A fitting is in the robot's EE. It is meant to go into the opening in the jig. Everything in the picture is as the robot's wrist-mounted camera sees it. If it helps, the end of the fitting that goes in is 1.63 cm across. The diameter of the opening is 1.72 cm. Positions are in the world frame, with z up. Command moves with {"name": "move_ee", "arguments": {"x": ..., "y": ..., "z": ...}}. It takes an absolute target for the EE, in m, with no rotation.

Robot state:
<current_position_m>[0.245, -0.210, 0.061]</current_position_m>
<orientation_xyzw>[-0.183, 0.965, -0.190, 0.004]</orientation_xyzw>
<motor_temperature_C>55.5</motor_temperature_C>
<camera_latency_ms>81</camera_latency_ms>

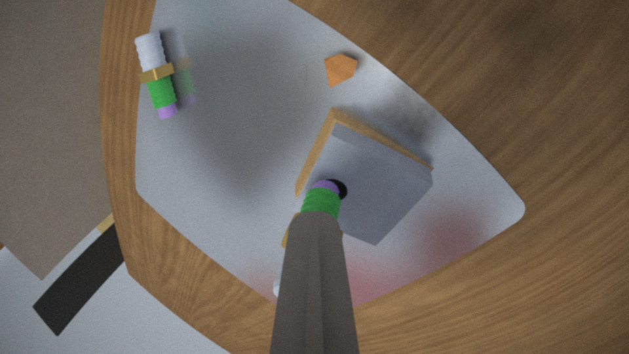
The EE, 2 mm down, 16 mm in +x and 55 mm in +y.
{"name": "move_ee", "arguments": {"x": 0.261, "y": -0.155, "z": 0.059}}
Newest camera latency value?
81 ms
